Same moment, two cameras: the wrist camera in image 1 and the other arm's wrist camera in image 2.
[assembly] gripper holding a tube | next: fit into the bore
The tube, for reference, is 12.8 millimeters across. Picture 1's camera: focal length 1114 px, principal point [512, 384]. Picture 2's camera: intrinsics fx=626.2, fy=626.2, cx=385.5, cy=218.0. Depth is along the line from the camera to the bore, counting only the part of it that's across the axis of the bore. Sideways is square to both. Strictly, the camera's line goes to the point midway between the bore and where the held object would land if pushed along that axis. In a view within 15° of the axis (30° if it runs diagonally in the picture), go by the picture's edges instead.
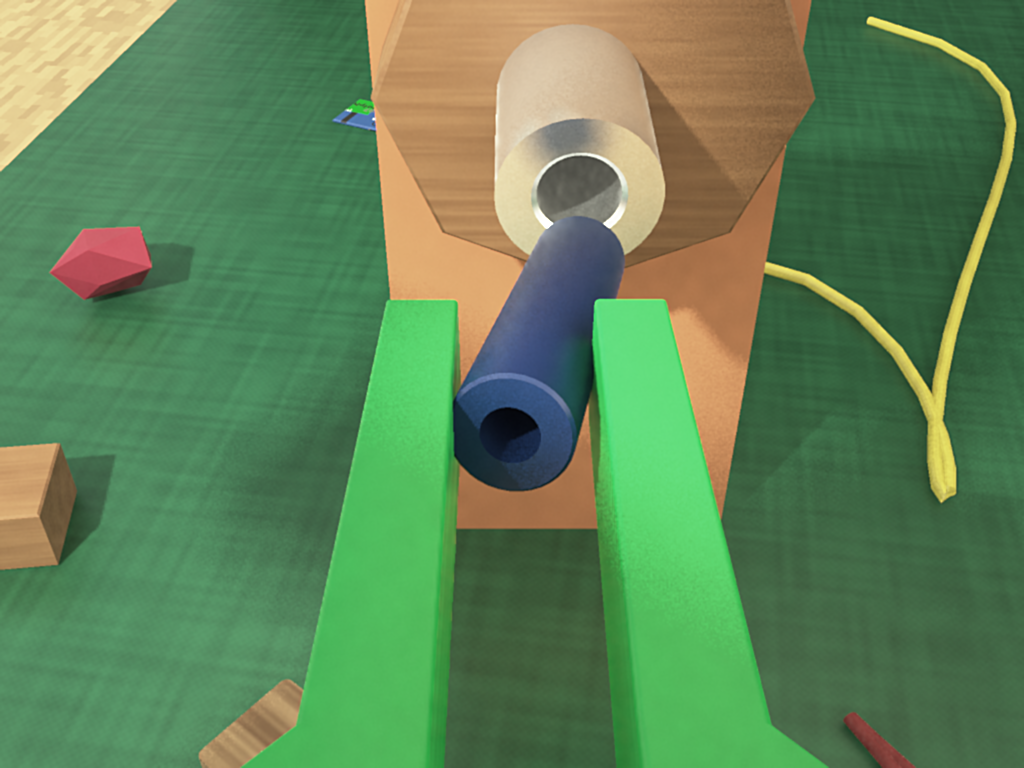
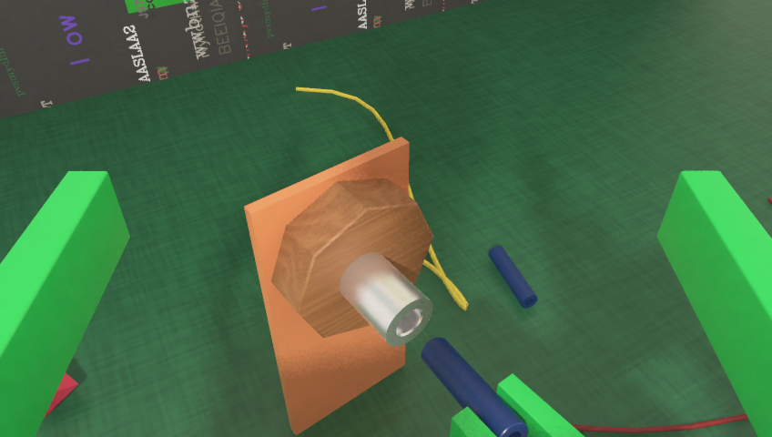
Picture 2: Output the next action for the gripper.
Tilt the tube's rear end 2° right and 18° away from the camera, pivoting on its tip. Shift the tube 0.8 mm right. Then slide it straight in.
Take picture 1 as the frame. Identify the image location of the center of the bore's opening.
[579, 196]
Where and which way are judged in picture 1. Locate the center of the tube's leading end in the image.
[578, 260]
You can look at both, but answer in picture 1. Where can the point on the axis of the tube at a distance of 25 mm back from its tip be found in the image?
[553, 326]
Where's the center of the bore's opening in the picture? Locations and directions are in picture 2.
[409, 322]
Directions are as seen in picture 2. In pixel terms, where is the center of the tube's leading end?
[434, 350]
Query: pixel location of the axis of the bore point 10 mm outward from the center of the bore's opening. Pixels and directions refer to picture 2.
[424, 337]
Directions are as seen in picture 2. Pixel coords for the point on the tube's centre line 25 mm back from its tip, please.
[467, 387]
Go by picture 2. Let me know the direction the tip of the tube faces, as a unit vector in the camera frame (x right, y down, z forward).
[-0.43, -0.38, 0.82]
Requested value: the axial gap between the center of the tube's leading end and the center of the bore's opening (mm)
17.5
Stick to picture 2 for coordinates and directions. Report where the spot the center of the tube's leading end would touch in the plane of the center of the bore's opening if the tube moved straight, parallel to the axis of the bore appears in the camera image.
[408, 323]
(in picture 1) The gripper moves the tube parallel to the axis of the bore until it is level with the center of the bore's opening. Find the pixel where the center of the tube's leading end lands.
[573, 196]
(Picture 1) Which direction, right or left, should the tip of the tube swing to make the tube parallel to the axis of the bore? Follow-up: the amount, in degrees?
8° left
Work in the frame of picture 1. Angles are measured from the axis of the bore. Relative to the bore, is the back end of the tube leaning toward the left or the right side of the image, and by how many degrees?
Toward the left side, 8 degrees
